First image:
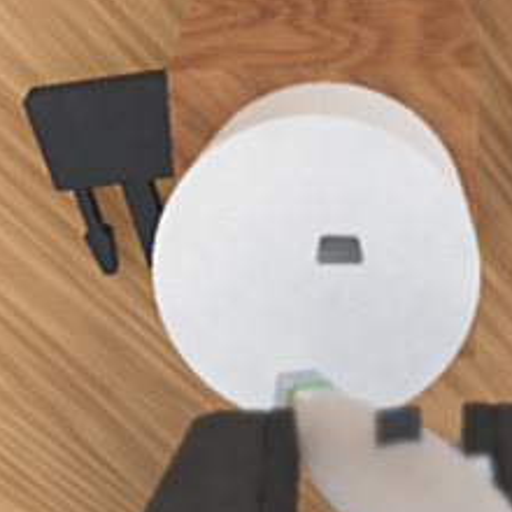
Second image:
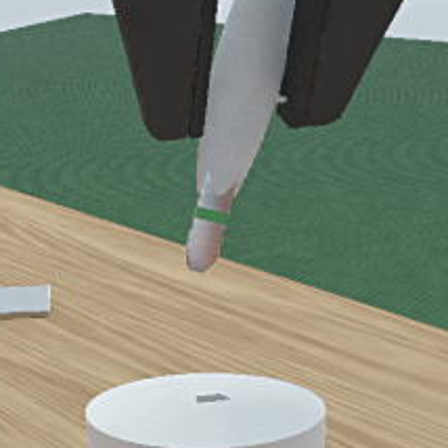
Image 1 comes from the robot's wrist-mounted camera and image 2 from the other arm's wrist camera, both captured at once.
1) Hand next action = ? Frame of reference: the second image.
Swing the gripped component's rear end 16° left and 14° closer to the camera, pivoting on its tip. Shift the gripped component 2.0 mm right and 7.2 mm farther from the camera. Then guide it straight in.
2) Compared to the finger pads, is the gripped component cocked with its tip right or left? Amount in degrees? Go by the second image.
19° left
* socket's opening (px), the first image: [339, 249]
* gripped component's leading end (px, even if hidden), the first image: [291, 380]
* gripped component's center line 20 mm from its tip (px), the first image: [353, 438]
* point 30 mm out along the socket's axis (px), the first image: [326, 347]
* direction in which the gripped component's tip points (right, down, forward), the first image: [-0.34, -0.15, 0.93]
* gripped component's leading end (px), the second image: [195, 271]
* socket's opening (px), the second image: [211, 398]
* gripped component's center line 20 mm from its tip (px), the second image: [230, 137]
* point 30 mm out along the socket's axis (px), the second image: [207, 214]
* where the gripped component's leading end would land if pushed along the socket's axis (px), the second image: [198, 412]
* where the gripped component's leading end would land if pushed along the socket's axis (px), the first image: [306, 302]
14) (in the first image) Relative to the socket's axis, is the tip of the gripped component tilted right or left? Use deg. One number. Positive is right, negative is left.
-17
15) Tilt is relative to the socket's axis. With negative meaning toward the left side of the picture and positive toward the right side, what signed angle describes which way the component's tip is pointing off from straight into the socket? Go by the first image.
-17°
